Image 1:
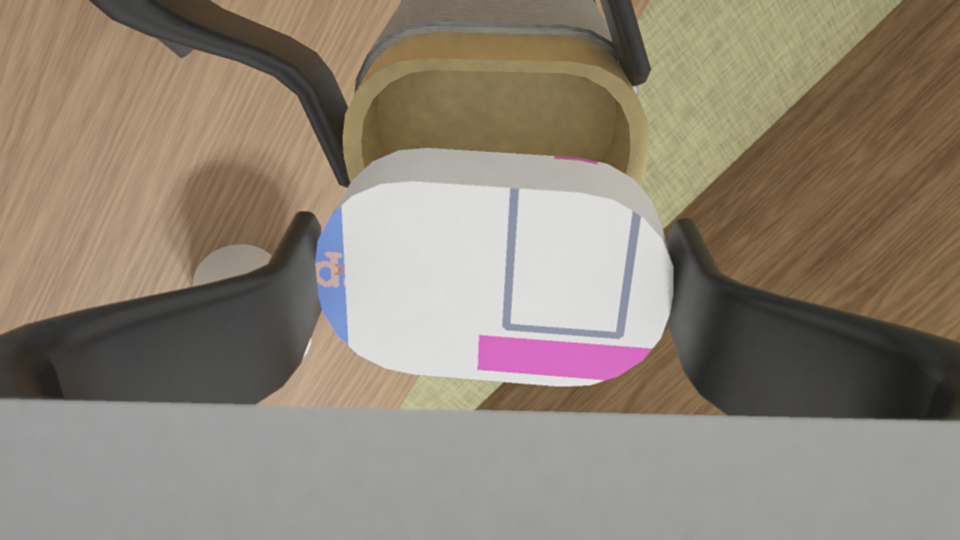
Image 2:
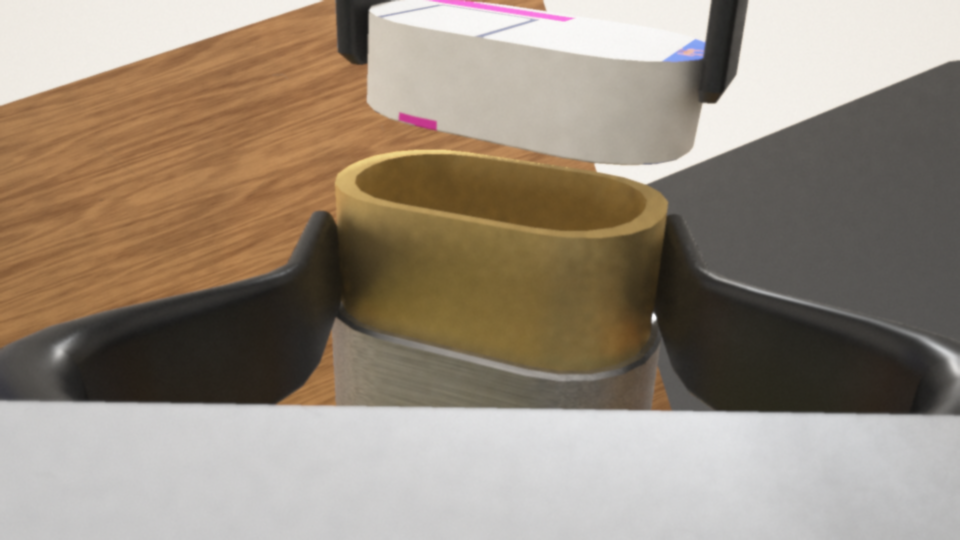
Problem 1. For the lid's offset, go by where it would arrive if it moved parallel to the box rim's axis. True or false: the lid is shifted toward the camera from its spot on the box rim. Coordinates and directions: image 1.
False
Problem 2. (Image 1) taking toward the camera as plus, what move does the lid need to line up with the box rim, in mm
+13 mm
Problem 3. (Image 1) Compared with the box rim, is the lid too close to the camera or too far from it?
Too far
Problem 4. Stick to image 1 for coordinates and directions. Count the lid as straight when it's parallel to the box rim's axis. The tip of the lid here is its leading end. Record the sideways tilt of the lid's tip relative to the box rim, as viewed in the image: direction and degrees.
Right, 4°
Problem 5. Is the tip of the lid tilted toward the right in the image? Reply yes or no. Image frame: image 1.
yes
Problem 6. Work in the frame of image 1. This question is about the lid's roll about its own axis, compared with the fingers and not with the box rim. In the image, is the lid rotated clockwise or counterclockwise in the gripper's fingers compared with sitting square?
clockwise
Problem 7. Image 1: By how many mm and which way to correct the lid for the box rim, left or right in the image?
1 mm left
